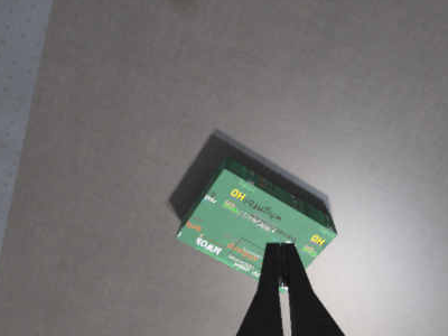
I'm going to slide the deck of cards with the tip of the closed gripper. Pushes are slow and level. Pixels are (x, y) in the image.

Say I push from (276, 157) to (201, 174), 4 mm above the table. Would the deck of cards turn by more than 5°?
Yes.
